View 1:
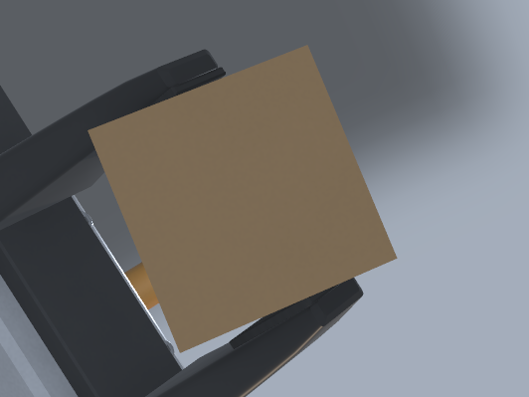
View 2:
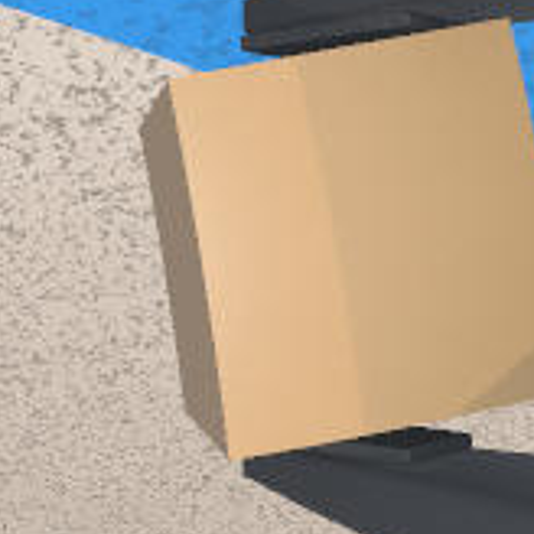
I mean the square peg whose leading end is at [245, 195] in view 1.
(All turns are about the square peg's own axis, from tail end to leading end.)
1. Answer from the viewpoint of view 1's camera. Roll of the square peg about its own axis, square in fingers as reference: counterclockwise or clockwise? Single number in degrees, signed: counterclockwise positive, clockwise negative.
-10

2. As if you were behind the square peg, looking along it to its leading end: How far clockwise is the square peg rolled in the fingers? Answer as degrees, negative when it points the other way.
-10

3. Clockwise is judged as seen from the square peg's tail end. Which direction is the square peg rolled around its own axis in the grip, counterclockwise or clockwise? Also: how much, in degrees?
counterclockwise, 10°
